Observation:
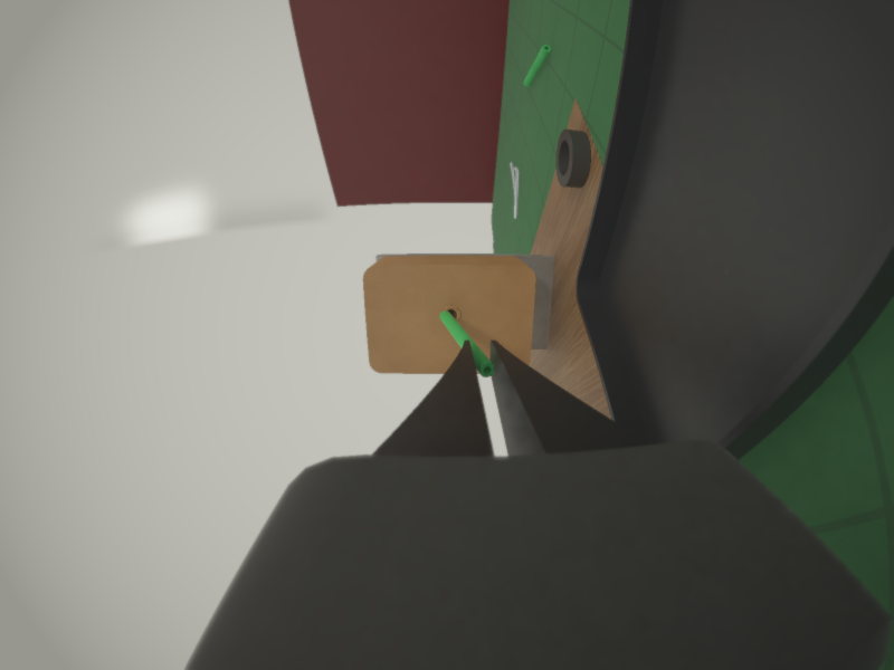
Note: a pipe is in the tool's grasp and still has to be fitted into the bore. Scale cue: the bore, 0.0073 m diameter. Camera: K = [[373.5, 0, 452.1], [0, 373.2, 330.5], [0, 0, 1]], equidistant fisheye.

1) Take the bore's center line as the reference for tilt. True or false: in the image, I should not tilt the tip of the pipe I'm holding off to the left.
True
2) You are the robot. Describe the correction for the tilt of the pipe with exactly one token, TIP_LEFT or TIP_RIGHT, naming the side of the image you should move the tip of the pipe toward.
TIP_RIGHT
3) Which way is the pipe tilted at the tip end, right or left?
Left
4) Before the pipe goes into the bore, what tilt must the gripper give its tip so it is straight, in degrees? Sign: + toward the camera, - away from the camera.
+2°
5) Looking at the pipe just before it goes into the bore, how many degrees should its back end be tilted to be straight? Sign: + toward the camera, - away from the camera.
-2°
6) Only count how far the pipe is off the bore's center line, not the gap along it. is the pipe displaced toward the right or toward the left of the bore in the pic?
toward the left
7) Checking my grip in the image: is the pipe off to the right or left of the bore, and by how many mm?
Left, 4 mm
